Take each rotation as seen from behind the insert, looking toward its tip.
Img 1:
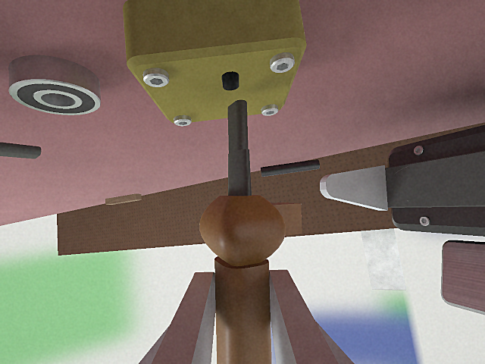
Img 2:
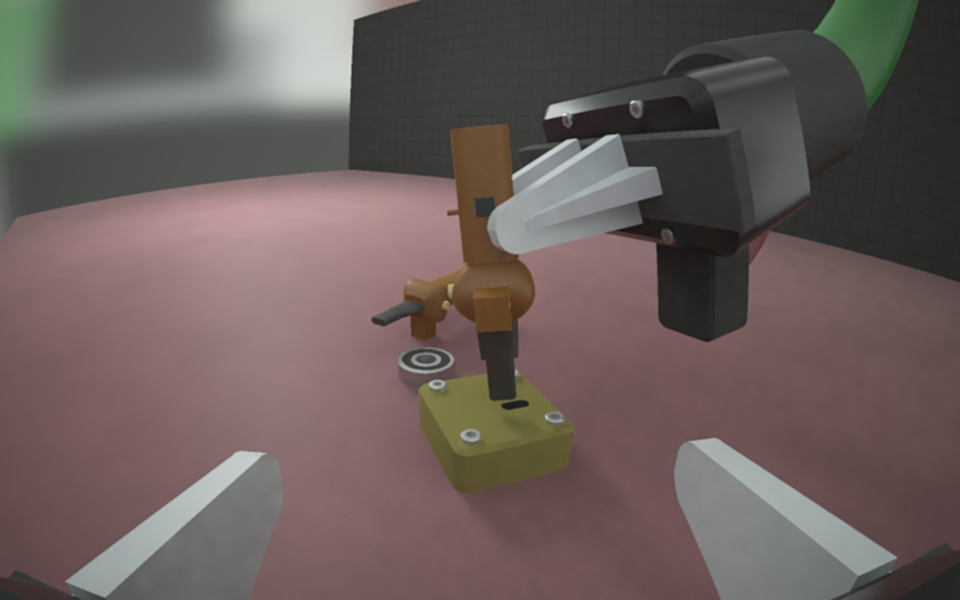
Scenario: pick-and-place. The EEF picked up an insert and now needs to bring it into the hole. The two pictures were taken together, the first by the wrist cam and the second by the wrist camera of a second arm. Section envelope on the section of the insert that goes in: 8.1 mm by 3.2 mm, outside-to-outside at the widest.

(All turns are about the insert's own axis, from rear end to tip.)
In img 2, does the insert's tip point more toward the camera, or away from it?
away
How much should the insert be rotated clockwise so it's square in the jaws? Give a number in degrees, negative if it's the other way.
-26
